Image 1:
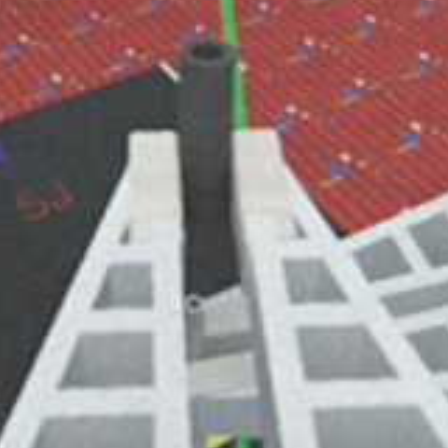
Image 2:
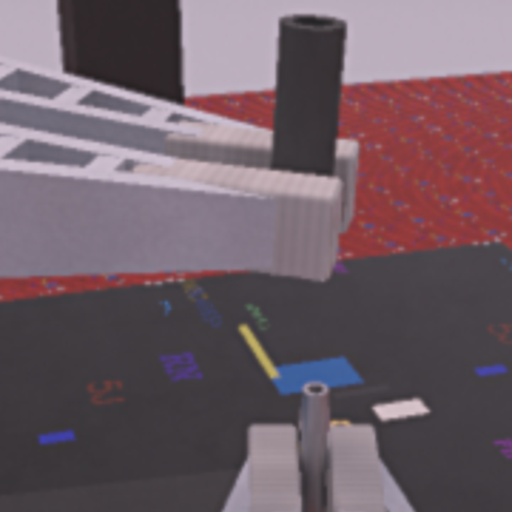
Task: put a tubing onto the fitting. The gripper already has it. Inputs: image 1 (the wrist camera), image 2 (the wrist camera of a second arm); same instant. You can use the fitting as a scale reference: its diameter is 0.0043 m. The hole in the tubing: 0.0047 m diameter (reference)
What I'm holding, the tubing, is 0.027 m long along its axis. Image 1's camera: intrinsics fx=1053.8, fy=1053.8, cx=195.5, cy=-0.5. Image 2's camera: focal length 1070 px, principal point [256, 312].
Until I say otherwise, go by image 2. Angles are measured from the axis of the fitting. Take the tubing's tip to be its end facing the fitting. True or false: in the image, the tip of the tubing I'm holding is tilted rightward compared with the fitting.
False
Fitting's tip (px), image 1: [193, 303]
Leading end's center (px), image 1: [204, 210]
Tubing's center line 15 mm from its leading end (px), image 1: [206, 124]
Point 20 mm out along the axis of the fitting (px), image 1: [198, 205]
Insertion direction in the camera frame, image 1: [-0.03, 0.86, 0.50]
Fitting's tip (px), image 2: [315, 389]
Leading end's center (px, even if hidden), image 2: [297, 241]
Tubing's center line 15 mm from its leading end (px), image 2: [305, 122]
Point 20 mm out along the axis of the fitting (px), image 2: [319, 251]
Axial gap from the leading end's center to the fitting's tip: 21 mm
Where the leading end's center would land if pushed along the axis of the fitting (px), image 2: [294, 389]
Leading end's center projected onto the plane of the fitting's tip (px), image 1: [199, 316]
